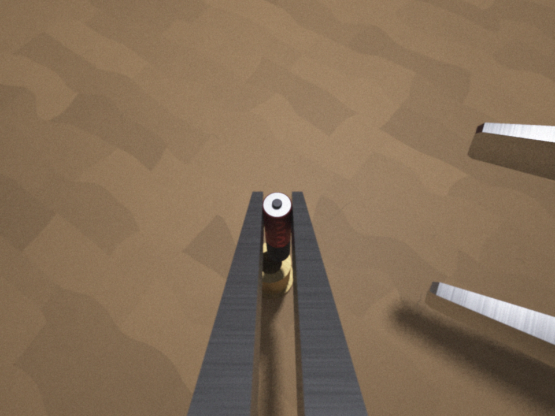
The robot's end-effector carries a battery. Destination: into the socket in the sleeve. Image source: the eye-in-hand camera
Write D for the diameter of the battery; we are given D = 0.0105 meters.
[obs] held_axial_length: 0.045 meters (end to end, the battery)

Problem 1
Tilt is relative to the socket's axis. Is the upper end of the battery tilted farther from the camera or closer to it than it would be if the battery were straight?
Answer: farther

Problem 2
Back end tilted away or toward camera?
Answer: away

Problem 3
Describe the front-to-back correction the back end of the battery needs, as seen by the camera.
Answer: Leaning toward the camera

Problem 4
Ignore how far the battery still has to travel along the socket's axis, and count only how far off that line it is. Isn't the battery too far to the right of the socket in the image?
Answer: Yes
